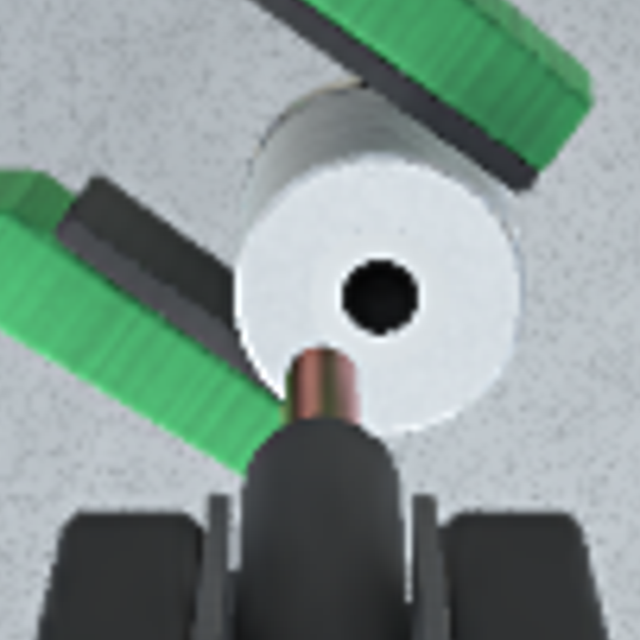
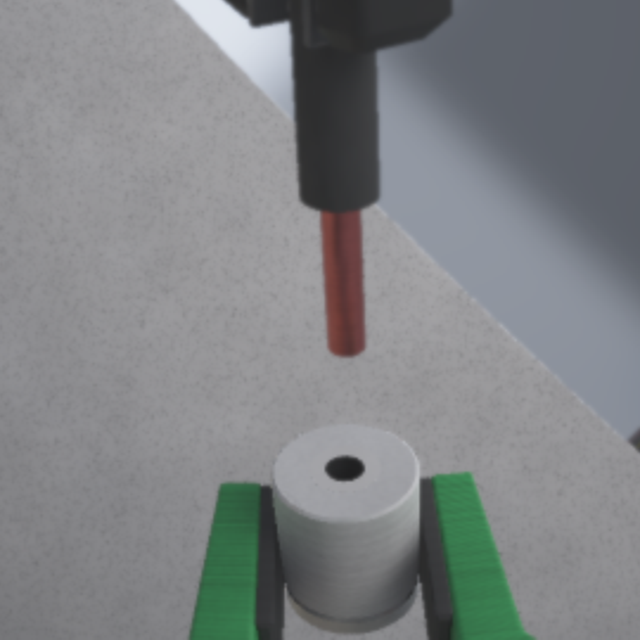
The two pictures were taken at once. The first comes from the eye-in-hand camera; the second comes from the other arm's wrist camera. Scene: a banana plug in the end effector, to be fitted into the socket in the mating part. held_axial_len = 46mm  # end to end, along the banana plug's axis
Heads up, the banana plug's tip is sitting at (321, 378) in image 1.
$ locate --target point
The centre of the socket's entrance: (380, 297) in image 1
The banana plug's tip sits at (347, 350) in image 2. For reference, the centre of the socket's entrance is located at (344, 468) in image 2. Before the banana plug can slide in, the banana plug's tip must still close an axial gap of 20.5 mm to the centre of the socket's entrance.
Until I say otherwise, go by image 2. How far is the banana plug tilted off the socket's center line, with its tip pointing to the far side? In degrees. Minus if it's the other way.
0
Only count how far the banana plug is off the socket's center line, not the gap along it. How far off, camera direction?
4 mm too close to the camera.
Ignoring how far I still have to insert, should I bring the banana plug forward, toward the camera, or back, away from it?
I should bring it back.
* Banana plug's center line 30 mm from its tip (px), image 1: (321, 583)
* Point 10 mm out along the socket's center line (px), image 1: (383, 345)
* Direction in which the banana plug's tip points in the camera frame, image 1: [0.00, -0.26, 0.96]
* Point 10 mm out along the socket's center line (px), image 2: (341, 406)
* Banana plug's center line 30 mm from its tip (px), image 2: (334, 73)
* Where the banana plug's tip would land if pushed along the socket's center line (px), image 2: (354, 489)
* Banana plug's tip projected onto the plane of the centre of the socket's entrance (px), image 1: (321, 274)
